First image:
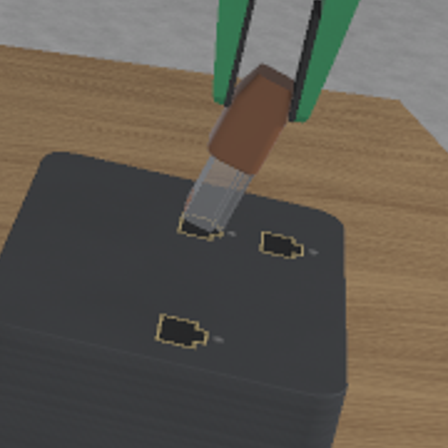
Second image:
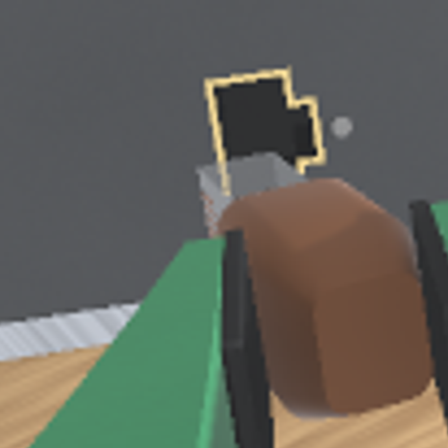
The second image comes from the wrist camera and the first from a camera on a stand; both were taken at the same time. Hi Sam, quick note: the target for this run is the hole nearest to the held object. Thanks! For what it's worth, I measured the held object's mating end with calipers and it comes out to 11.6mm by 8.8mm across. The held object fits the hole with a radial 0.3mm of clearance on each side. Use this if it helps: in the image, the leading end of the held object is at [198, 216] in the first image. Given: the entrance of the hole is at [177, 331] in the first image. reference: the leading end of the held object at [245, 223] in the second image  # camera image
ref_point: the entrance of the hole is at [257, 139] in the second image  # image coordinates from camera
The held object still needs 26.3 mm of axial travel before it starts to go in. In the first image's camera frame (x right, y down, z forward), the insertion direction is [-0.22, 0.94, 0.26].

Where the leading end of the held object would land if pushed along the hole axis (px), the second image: [245, 147]
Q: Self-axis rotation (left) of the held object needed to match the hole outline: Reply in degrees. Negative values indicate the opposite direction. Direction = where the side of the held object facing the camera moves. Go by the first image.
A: 0
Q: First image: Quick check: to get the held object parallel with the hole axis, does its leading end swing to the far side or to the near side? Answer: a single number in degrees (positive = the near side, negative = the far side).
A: 0
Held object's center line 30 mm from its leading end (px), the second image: [355, 326]
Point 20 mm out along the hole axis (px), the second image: [258, 193]
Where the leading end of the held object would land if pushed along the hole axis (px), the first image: [171, 331]
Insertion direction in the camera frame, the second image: [-0.08, -0.24, 0.97]
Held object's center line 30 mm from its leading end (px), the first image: [267, 94]
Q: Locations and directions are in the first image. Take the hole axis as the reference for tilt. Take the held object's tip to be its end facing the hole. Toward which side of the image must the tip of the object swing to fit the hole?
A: Right
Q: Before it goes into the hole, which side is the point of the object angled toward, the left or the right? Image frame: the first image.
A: It's angled toward the left.
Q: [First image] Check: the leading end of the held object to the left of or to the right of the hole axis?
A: Left
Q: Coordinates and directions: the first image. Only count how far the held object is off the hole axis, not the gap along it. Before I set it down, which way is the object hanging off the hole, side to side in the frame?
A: Left
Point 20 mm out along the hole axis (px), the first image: [198, 244]
